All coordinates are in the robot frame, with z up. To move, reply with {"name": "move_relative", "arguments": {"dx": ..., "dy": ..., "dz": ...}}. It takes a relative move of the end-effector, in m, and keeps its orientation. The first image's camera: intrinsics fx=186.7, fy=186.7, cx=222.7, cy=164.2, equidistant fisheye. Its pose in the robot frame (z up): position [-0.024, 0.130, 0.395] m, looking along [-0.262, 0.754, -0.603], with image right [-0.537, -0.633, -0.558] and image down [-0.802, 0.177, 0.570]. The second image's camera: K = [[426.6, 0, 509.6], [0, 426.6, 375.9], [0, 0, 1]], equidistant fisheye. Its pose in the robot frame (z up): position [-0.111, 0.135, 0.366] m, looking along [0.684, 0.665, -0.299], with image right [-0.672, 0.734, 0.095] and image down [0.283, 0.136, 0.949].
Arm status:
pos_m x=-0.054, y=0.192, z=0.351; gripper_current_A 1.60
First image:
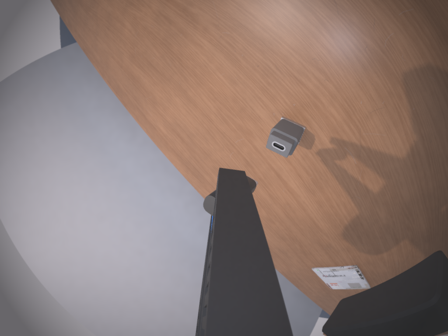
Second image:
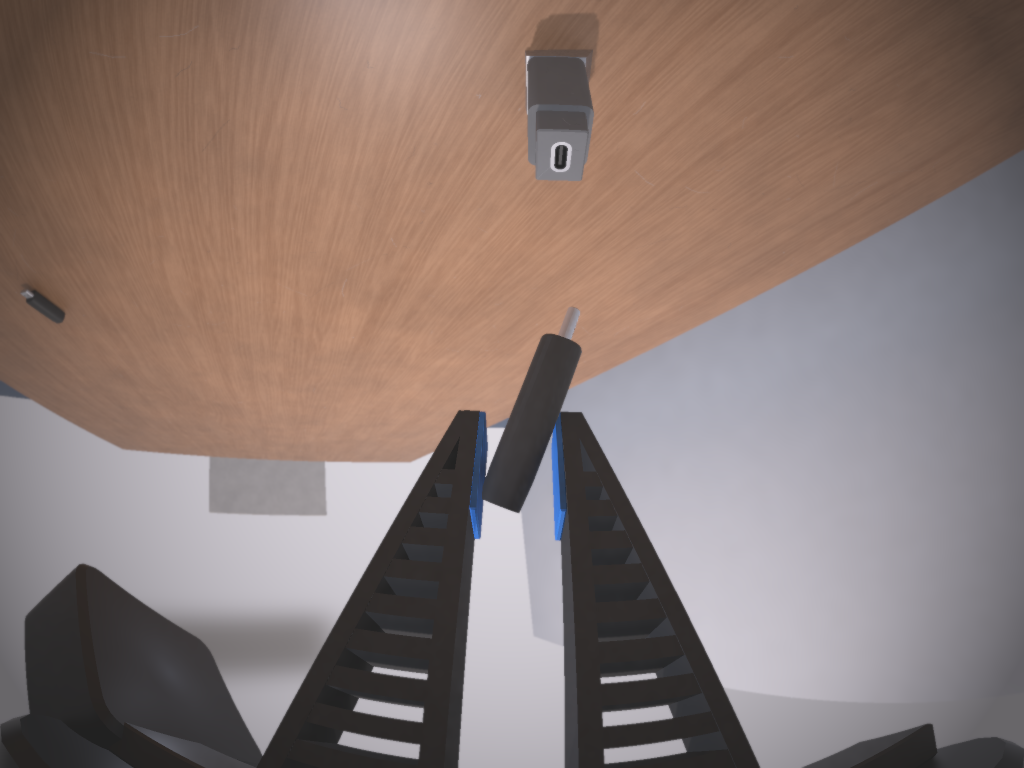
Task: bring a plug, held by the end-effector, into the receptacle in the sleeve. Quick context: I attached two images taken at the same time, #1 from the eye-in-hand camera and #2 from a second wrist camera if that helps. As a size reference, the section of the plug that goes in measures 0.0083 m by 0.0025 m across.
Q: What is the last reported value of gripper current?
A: 1.60 A
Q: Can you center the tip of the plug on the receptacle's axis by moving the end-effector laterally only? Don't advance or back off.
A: {"name": "move_relative", "arguments": {"dx": 0.000, "dy": -0.001, "dz": 0.000}}
